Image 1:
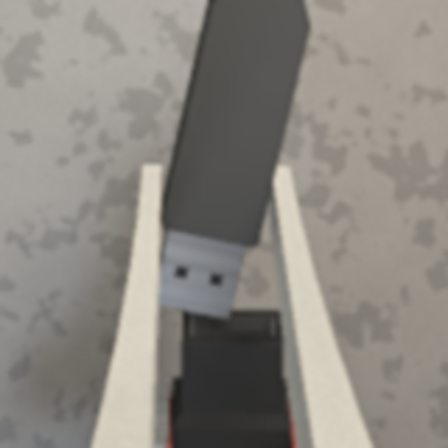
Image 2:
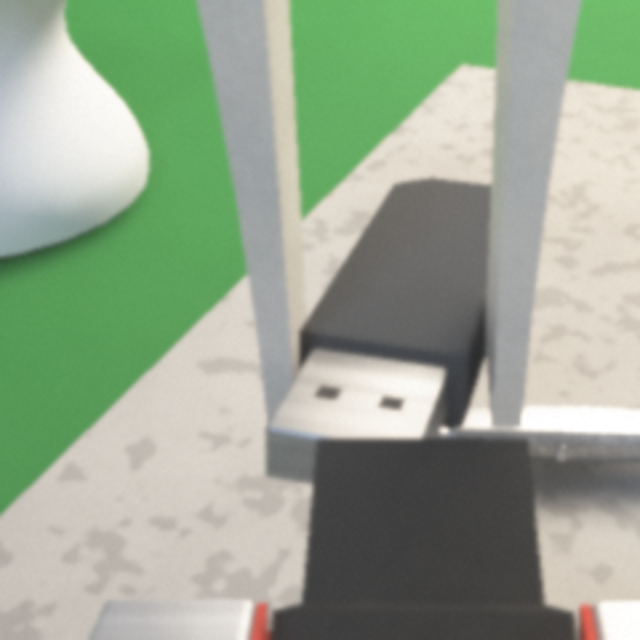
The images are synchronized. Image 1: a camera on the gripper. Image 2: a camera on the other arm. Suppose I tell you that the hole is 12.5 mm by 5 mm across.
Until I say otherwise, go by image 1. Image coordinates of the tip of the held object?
(189, 305)
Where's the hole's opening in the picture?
(232, 325)
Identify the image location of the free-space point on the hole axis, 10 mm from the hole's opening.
(233, 268)
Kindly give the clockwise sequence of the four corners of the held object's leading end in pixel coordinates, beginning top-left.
(150, 291), (227, 307), (229, 320), (150, 304)
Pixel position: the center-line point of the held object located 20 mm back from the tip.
(219, 179)
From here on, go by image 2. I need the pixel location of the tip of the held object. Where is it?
(339, 466)
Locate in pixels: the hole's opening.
(422, 470)
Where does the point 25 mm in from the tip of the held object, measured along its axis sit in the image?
(413, 308)
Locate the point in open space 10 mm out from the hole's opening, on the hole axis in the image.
(422, 367)
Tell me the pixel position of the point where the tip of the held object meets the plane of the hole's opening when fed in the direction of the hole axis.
(337, 487)
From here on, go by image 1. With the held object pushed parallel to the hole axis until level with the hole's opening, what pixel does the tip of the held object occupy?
(189, 316)
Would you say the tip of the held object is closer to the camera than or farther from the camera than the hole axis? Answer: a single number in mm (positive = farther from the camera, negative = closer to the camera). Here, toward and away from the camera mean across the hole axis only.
2
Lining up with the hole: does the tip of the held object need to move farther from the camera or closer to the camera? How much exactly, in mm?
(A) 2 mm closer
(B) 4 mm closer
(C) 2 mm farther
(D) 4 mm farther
A
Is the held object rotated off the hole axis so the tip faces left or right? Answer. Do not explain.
left
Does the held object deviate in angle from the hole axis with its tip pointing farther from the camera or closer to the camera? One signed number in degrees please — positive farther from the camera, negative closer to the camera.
-15
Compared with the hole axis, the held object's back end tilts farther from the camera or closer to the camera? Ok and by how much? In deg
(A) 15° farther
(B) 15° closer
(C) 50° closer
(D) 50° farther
A
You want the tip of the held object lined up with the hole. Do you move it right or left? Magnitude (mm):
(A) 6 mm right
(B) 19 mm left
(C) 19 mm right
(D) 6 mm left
A
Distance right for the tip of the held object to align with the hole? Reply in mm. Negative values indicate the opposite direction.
6
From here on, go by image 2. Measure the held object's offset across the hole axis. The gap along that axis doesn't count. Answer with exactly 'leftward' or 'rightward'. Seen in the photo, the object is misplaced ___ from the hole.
leftward
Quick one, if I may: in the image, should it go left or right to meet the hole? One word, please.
right
